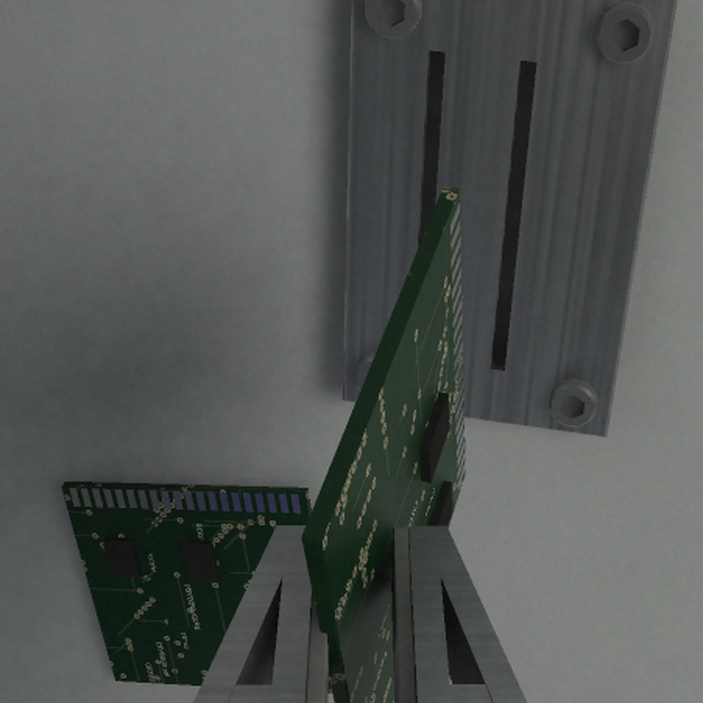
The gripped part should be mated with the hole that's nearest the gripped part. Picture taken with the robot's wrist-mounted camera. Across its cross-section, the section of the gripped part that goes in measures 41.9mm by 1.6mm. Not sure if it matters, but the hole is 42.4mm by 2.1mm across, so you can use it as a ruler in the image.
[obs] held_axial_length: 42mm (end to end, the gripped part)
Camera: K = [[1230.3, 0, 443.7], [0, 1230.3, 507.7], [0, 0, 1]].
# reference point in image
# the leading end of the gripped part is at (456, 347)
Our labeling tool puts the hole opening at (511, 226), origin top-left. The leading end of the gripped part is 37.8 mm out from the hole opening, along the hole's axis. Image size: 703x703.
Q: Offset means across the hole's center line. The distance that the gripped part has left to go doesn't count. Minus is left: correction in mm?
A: 1.5 mm
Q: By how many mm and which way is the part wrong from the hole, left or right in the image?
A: 1.5 mm left
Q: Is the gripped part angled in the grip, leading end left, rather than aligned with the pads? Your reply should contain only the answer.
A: No
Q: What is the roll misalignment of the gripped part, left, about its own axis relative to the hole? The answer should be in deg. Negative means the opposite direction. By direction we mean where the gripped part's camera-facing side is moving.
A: 1.3
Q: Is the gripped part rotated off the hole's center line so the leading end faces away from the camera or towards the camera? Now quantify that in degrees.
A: Towards, 19.7°
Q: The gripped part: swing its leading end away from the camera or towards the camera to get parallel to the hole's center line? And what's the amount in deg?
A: Away, 19.7°
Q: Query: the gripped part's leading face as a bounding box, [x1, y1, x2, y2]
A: [443, 187, 465, 471]
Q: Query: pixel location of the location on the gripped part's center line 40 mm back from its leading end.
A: (345, 662)
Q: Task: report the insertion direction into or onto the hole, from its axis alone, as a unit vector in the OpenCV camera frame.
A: [0.16, -0.54, 0.83]
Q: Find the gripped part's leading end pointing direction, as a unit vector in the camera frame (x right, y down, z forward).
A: [0.25, -0.77, 0.59]
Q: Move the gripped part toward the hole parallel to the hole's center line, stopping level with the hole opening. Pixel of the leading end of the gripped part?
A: (500, 224)
